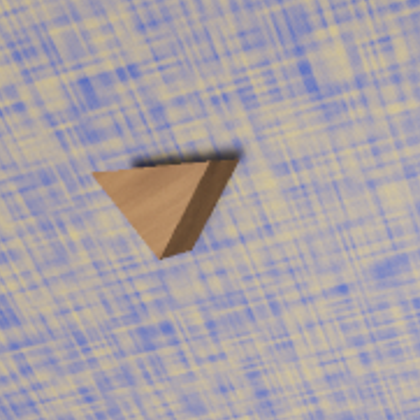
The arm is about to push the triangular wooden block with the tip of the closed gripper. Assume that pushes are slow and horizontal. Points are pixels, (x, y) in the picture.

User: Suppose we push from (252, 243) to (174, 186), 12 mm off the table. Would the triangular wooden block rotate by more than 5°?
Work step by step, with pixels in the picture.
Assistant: In the picture, it goes mostly left.
The center of mass is at (170, 196). Projected to the push's height, it's at (163, 197).
The push's line passes above the center of mass.
Pushing left, above the center of mass, turns it counterclockwise.
Answer: Yes
